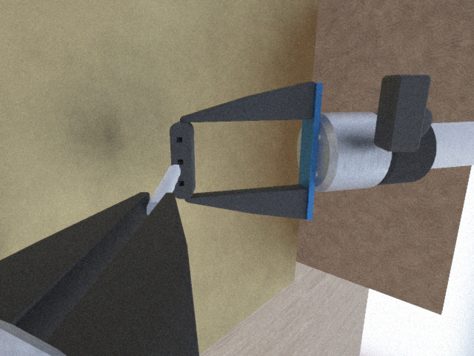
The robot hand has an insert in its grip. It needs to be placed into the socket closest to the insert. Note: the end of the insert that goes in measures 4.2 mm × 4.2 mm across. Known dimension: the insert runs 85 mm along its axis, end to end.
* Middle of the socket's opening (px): [180, 162]
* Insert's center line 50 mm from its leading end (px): [166, 187]
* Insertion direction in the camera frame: [0.01, -0.29, 0.96]
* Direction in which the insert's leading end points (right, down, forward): [-0.07, -0.27, 0.96]
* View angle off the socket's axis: 17°
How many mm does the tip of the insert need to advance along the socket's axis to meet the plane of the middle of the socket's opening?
Unclear from this far: roughly 0 to 26 mm. A closer look would help.
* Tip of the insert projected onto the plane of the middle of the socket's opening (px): [181, 160]
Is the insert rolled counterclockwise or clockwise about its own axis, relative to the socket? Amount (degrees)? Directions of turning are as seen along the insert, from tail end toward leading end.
Unclear from this view: probably between 29° clockwise and 18° counterclockwise. A closer look or another angle would help.
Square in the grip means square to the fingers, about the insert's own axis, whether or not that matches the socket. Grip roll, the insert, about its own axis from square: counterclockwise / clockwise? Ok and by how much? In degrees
Hard to tell from this view: somewhere between 42° clockwise and 4° counterclockwise. I'd look again from closer, or from another side.
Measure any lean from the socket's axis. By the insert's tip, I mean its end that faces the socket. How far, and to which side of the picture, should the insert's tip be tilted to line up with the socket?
4° to the right
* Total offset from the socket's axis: 1.5 mm
